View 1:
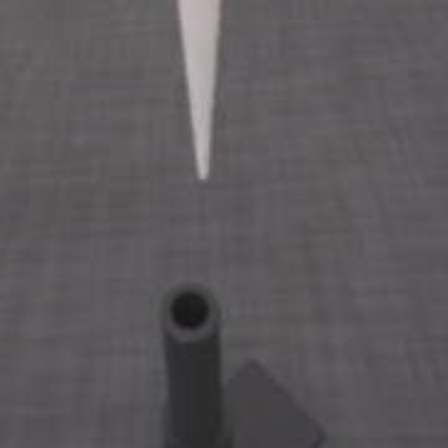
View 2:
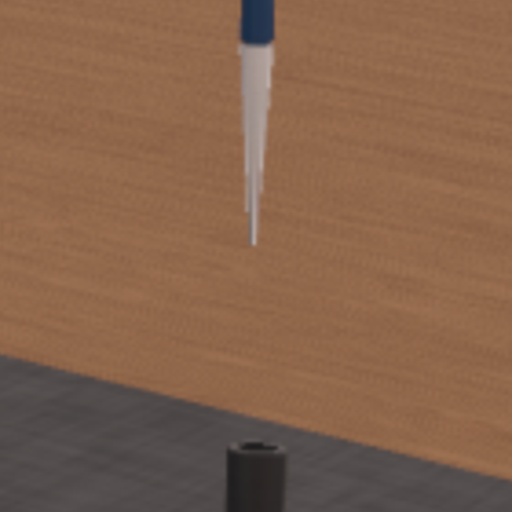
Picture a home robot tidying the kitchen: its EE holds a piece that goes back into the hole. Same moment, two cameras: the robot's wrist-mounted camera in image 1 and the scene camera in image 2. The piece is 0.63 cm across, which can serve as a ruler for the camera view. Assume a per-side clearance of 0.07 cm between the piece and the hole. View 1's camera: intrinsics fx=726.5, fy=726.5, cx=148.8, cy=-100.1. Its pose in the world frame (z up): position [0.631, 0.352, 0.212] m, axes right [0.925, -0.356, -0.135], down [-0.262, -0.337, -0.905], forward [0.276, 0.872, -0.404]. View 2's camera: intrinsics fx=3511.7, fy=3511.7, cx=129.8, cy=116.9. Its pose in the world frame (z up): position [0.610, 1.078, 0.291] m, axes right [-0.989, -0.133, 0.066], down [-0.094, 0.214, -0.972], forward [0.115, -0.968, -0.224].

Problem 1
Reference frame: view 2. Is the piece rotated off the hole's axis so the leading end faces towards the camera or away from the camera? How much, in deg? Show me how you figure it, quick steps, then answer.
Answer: If it were straight, the piece would be seen about 81° from end-on
It's seen about 80° from end-on
Its back end leans 81 - 80 = 1° towards the camera, so its leading end points away from the camera
Answer: 1° away
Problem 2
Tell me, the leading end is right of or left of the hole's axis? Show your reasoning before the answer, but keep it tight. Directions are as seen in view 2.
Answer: Leading end at [252, 244], hole at [257, 447]
Gap along the axis ≈ 38.3 mm
Pushed straight in, it lands at [242, 443]
Its miss has a component of 15.2 px left
Scale that way ≈ 5.28 px/mm
Offset = 15.2 / 5.28 = 2.9 mm
Answer: left
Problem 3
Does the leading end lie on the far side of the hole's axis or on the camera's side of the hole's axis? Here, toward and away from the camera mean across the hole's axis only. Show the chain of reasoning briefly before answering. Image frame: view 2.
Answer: View 2: leading end at [252, 244], hole at [257, 447]
View 1: leading end at [203, 175], hole at [189, 310]
Let g be the gap along the axis, d the offset away from view 2's camera, and s the offset to the right in view 2
s ≈ -2.9 mm
In view 2 it looks 38.0 mm out along the axis: 0.98 g + 0.21 d = 38.0
In view 1 it looks 19.4 mm out along the axis: 0.53 g - 0.77 d - 0.37 s = 19.4
Solving: g = 38.2 mm, d = 2.5 mm
Answer: far side
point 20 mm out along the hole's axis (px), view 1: [185, 243]
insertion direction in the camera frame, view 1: [0.07, 0.88, 0.48]
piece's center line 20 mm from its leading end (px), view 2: [254, 139]
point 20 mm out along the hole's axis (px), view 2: [263, 343]
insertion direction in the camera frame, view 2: [-0.04, 0.99, 0.12]
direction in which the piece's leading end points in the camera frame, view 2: [-0.02, 0.99, 0.14]
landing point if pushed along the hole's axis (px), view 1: [209, 314]
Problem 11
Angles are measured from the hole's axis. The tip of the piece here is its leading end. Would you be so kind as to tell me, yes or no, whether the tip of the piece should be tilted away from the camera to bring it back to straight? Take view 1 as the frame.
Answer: Yes
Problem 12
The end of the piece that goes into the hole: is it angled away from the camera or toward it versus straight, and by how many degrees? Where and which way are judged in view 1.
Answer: Toward the camera, 2°
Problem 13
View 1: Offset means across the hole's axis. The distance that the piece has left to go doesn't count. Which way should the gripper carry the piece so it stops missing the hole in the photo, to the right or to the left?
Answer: It should carry it to the left.
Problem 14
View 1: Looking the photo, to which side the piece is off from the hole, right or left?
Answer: Right
